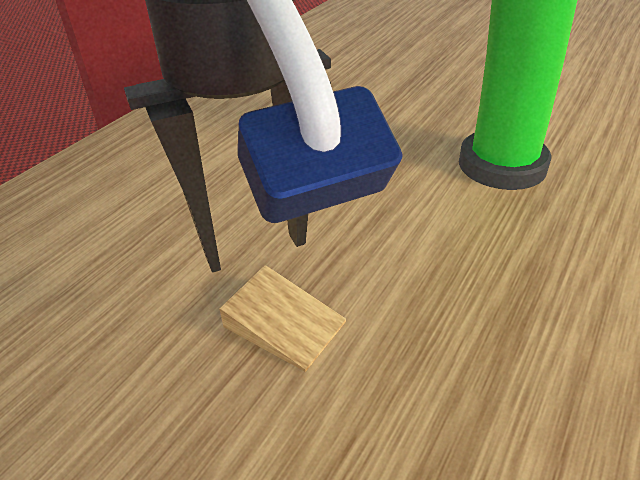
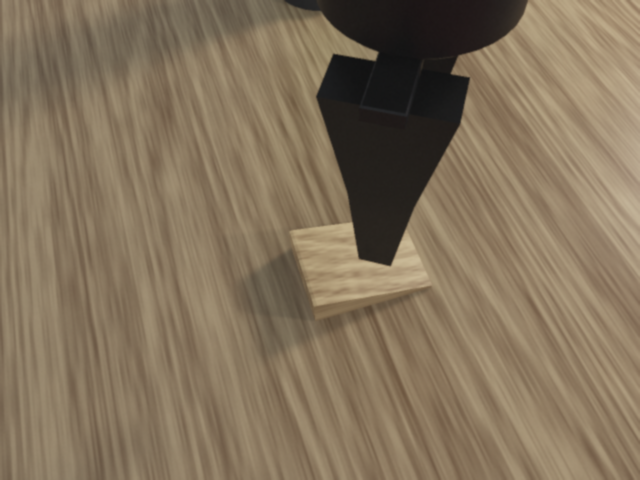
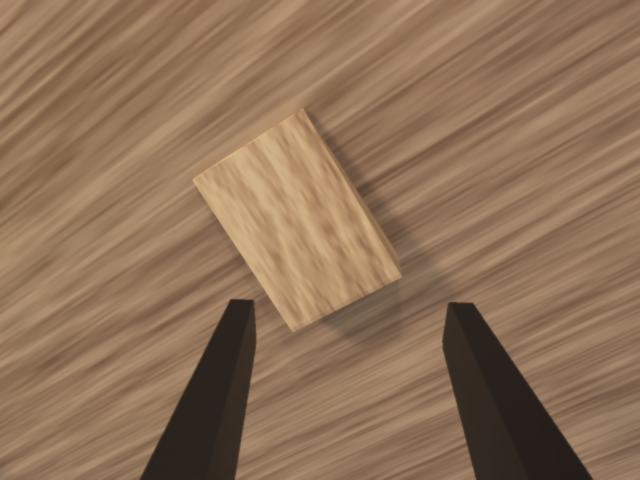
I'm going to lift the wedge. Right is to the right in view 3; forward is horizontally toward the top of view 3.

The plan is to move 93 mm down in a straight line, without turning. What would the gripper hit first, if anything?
The wedge
